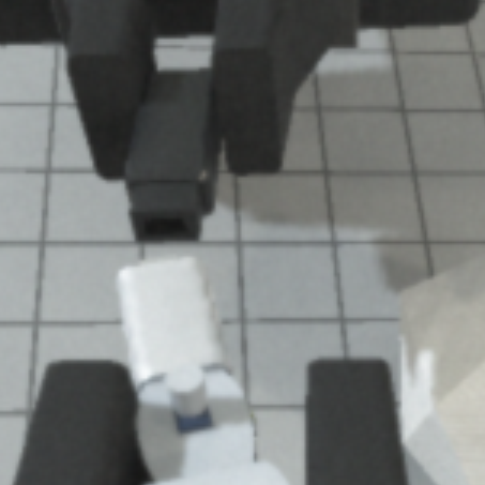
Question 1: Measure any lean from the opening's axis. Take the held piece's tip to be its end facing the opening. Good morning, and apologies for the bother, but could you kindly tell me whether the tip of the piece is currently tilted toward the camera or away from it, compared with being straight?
Away

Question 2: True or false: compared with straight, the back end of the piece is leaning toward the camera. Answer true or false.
true

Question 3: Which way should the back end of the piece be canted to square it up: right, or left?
It should be canted left.

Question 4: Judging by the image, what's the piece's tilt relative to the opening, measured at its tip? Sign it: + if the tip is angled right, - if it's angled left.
-13°

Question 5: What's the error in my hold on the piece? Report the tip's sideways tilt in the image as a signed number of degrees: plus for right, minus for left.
-13°
